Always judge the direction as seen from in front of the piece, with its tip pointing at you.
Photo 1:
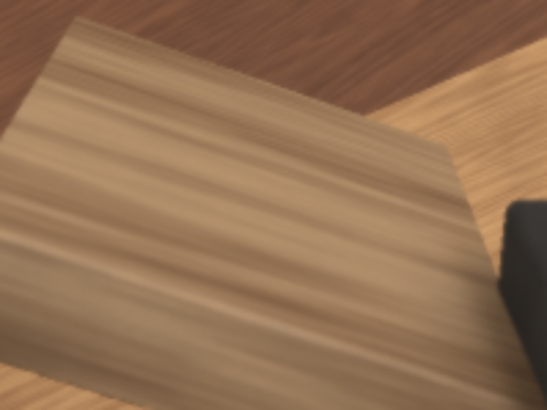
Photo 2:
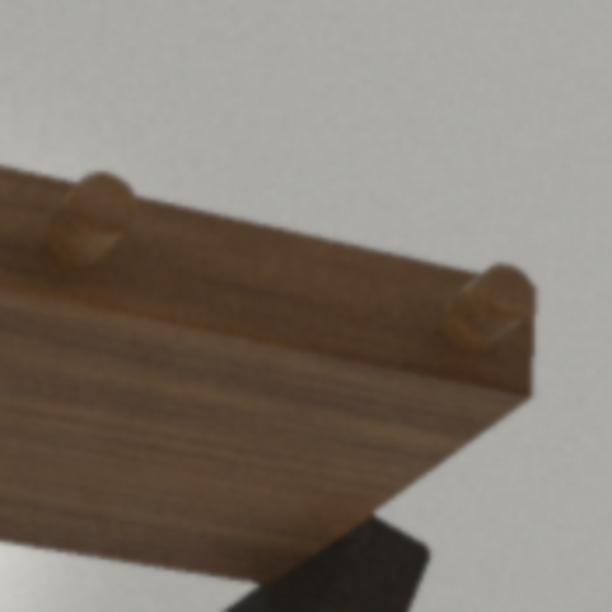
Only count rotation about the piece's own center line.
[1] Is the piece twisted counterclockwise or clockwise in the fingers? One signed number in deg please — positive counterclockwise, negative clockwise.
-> +19
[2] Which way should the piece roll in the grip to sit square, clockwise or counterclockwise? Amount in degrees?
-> 19° clockwise
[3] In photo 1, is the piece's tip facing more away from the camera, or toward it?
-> away
